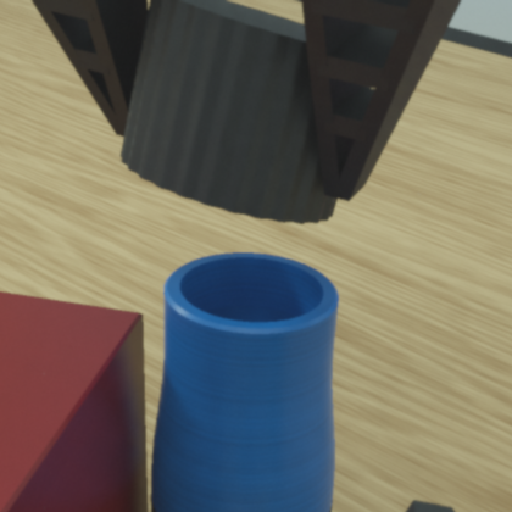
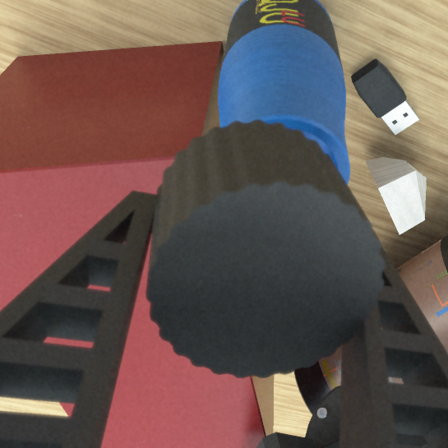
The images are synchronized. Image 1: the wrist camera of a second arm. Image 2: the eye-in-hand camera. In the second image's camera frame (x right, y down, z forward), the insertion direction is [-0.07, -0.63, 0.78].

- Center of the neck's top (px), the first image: (252,287)
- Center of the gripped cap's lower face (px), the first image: (228,184)
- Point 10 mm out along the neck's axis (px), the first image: (254,239)
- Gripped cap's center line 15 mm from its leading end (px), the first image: (248,102)
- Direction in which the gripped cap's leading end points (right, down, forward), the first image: [-0.28, 0.86, 0.42]
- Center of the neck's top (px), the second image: (283,175)
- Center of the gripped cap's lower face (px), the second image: (252,208)
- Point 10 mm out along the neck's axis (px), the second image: (283,200)
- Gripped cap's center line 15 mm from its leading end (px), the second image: (261,245)
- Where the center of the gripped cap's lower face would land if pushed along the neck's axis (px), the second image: (255,161)
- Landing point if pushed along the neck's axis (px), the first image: (226,272)

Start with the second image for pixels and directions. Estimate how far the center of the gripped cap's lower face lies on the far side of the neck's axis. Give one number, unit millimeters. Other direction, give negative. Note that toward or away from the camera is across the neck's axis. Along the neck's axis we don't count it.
-4

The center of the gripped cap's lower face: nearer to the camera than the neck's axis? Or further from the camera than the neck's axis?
Nearer

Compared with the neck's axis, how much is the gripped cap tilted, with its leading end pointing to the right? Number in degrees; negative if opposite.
-8

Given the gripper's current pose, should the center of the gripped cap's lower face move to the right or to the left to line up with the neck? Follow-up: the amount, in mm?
7 mm right

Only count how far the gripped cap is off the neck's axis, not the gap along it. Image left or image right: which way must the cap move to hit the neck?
Image right

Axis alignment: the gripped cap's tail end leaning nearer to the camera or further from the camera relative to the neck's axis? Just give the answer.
Nearer

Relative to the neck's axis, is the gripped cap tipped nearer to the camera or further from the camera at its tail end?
Nearer

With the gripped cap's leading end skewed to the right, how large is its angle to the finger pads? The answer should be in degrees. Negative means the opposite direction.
-6
